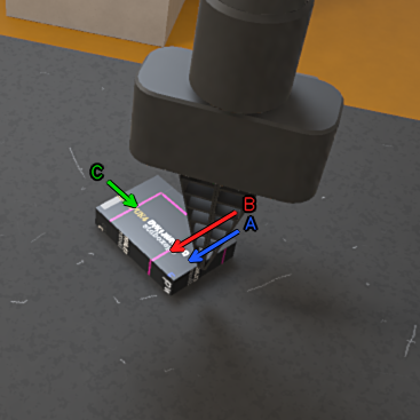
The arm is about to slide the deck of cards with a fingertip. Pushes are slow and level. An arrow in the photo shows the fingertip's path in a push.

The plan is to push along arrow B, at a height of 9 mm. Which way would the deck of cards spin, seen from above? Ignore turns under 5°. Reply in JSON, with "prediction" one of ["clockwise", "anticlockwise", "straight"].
{"prediction": "clockwise"}

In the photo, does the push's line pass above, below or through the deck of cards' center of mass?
Below it

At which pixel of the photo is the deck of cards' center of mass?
(163, 232)

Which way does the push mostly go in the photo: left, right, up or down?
left

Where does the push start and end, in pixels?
From (235, 212) to (172, 250)
